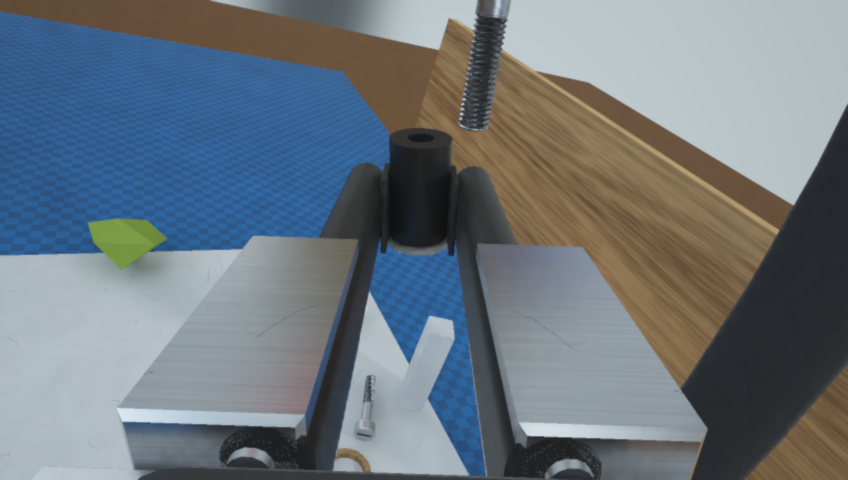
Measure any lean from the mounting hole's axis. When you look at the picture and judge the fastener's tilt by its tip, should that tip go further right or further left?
The tip should go further right.
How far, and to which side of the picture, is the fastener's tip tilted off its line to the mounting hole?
5° to the left
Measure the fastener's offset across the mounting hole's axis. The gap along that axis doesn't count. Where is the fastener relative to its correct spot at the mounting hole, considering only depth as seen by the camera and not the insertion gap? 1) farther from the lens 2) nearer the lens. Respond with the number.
2
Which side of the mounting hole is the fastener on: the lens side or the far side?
the lens side
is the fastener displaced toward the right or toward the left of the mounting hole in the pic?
toward the right
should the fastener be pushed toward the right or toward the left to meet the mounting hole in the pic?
toward the left
